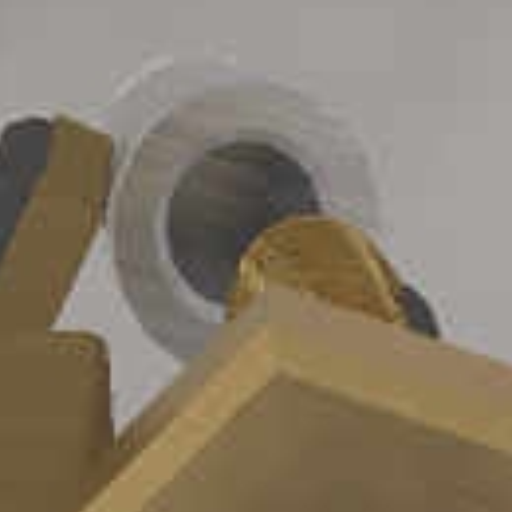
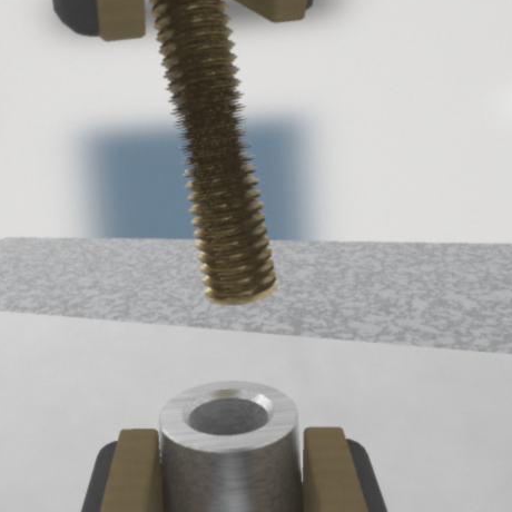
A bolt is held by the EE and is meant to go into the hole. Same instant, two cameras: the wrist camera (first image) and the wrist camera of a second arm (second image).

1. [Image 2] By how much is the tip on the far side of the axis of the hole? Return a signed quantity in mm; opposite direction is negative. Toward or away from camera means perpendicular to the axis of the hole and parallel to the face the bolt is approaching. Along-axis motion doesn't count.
-1.4
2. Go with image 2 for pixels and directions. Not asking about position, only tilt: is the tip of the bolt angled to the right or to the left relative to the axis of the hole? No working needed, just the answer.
Right
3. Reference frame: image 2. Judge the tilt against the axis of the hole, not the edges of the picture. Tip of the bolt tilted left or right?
Right
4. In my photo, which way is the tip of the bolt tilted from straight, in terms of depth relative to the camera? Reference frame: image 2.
Away from the camera
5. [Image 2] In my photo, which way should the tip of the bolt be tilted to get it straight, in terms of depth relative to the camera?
Toward the camera
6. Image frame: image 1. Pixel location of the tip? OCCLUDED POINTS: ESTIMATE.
(314, 302)
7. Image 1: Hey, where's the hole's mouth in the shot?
(246, 226)
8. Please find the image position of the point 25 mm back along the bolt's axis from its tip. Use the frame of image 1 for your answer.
(318, 366)
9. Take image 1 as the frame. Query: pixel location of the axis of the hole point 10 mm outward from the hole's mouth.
(257, 241)
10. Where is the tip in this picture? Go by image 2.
(241, 292)
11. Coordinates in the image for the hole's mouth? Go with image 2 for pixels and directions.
(227, 410)
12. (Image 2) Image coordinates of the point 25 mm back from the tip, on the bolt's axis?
(220, 177)
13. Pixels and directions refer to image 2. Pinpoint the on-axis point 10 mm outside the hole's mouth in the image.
(225, 364)
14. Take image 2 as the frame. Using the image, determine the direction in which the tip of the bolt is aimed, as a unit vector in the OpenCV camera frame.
[0.18, 0.98, 0.08]
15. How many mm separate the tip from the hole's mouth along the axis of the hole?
25.7 mm
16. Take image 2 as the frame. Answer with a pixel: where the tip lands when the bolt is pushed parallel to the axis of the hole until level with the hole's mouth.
(248, 412)
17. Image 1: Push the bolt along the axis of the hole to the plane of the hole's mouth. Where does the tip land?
(277, 257)
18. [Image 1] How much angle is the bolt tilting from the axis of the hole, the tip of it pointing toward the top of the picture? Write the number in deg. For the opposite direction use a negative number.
+1
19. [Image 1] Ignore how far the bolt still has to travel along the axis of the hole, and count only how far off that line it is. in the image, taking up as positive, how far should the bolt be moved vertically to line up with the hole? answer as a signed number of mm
+3.1 mm
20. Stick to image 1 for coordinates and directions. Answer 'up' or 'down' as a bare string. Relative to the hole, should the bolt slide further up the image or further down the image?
up
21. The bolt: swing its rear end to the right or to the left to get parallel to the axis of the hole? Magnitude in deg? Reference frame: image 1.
8° right
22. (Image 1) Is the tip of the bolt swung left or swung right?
It's swung right.
